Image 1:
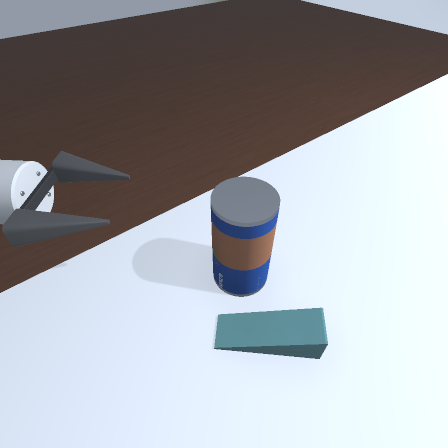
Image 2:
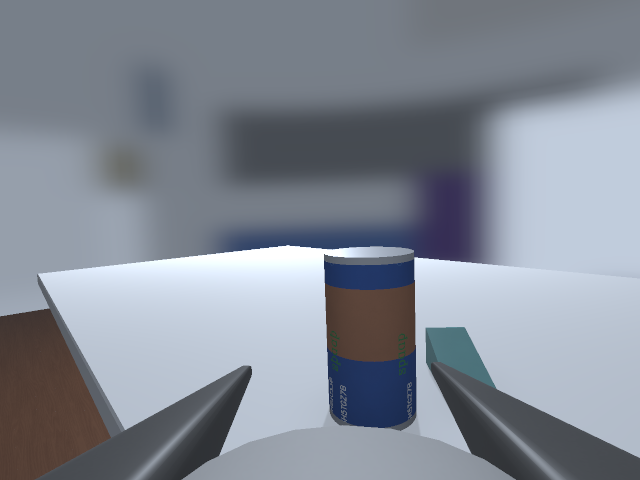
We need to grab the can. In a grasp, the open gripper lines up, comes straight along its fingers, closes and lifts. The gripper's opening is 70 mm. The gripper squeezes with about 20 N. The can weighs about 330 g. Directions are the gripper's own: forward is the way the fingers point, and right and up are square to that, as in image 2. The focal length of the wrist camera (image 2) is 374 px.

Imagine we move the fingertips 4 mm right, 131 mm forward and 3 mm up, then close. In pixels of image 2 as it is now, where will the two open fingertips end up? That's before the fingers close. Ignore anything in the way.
[295, 289] and [390, 286]

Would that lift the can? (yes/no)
no

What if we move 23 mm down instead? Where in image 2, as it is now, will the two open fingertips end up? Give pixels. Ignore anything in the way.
[254, 426] and [431, 424]

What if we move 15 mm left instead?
[213, 371] and [391, 367]
